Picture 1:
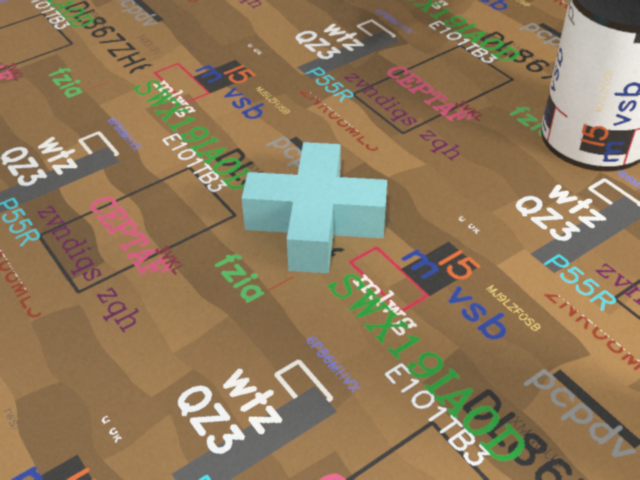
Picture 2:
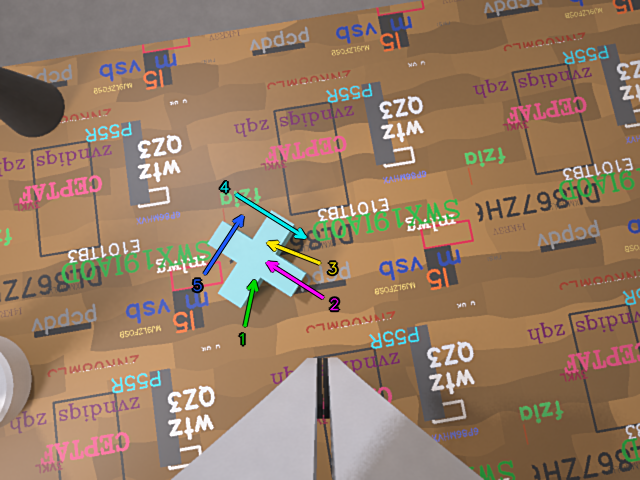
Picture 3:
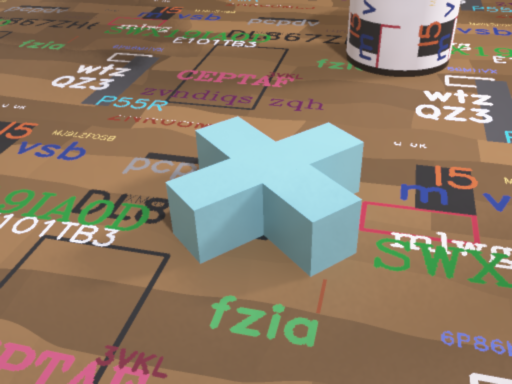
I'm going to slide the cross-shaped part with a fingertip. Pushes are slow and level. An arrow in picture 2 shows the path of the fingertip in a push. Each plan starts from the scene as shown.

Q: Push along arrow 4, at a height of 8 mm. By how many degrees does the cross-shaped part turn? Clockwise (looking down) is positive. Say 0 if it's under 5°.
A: 47

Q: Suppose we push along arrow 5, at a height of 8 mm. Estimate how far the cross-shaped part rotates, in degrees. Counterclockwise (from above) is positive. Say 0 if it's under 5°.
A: -44

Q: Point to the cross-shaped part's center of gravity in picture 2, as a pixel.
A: [259, 258]
